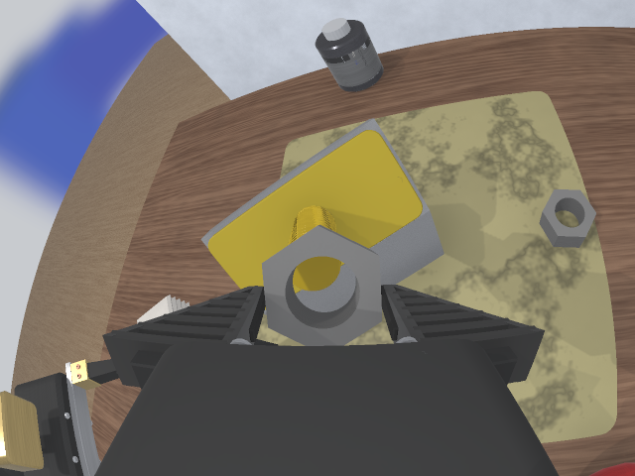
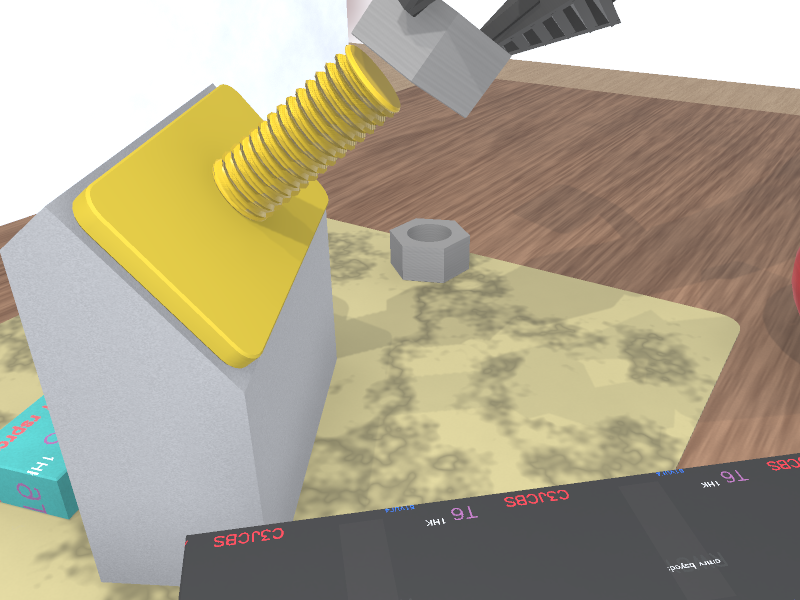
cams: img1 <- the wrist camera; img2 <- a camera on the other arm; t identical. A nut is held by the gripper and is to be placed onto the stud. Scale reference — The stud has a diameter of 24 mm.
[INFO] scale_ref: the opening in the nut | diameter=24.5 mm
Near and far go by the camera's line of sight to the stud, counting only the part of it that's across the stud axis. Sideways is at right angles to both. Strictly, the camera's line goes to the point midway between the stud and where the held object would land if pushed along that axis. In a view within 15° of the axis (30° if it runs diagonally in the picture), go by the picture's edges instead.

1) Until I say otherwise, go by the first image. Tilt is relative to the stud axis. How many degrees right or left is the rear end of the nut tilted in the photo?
2° left.
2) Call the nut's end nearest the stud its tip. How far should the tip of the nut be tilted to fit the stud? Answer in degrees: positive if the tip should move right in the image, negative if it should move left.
-2°
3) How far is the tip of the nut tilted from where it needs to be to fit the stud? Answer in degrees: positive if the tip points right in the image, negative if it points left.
+2°
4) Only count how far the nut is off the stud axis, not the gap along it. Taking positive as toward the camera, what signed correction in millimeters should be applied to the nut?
+2.8 mm
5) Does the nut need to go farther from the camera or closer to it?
Closer to the camera, by 2.8 mm.
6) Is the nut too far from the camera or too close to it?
Too far from the camera, by 2.8 mm.
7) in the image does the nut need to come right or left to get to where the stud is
left
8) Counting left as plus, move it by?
5.0 mm
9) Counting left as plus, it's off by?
-5.0 mm
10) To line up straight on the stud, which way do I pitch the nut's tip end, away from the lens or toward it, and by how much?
Toward the lens, 16°
